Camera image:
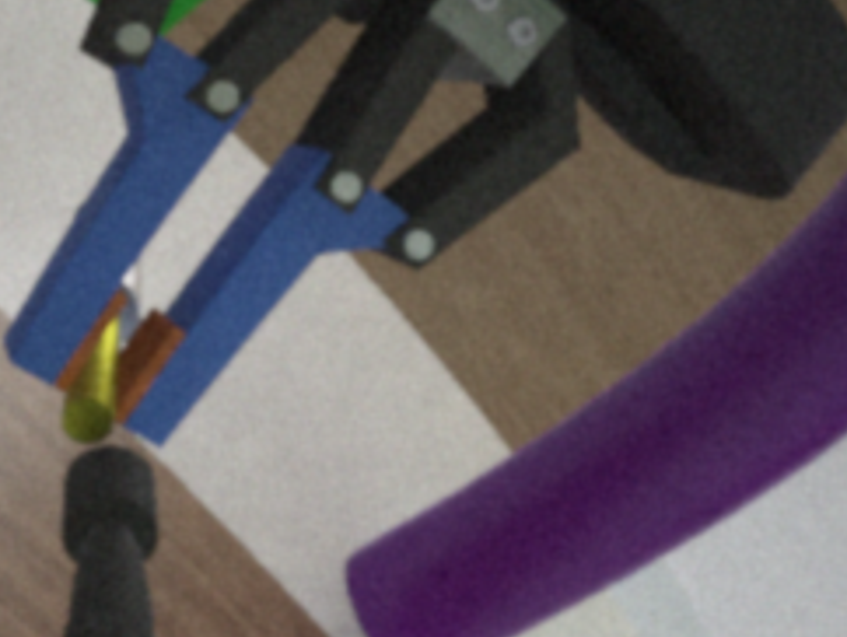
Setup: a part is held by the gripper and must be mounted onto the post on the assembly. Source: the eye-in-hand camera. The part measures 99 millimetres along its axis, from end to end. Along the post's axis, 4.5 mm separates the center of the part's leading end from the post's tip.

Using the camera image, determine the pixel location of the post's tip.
(87, 422)
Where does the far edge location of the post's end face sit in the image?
(86, 444)
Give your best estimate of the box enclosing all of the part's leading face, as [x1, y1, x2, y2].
[63, 444, 154, 518]
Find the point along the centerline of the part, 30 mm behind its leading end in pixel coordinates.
(110, 608)
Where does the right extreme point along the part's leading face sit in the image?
(154, 484)
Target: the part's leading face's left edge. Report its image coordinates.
(63, 480)
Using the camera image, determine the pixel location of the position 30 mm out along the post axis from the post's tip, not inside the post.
(77, 531)
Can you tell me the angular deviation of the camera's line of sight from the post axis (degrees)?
28 degrees
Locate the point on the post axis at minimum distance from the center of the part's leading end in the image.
(86, 436)
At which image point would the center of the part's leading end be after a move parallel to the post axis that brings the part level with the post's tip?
(110, 467)
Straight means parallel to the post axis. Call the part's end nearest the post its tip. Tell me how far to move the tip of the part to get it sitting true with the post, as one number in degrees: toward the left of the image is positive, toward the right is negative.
-2°
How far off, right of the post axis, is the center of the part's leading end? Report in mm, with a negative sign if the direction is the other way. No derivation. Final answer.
3.9
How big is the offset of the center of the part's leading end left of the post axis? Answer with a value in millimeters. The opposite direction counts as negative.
-3.9
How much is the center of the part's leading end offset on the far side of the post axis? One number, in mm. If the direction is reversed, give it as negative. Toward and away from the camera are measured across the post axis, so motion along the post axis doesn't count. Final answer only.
7.7
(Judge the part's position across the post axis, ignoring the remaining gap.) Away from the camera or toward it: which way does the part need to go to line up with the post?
toward
